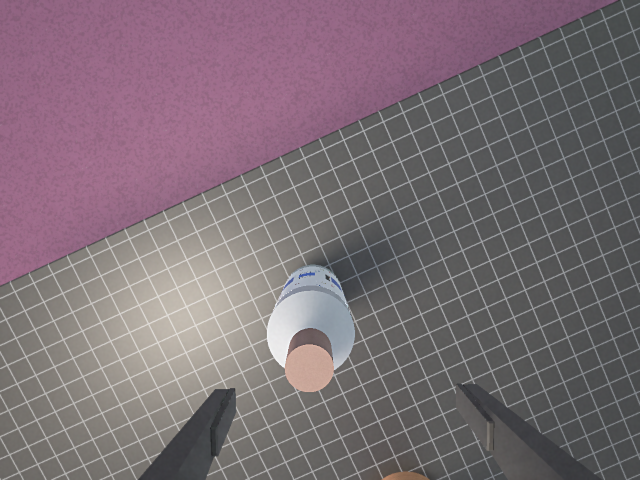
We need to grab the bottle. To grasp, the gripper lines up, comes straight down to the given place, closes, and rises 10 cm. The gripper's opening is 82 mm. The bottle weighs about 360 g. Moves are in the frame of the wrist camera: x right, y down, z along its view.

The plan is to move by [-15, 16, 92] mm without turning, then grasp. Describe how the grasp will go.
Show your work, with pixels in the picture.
Open fingertips: [246, 358] and [375, 356]
Their height above the table: 171 mm
Way in: clear.
The fingers overlap it by 23 mm from their tips.
Width at the pads: 27 mm
Once gripped, the pads press on it head-on.
Weight: about 360 g
Center of mass: [311, 312], 3 mm horizontally from the middle of where it's gripped
The pads can hold that.
Answer: It's held firmly, and lifts cleanly.

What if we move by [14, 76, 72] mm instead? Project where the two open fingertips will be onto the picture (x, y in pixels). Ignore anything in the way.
[290, 474] and [431, 471]

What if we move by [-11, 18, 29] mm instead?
[227, 409] and [407, 406]
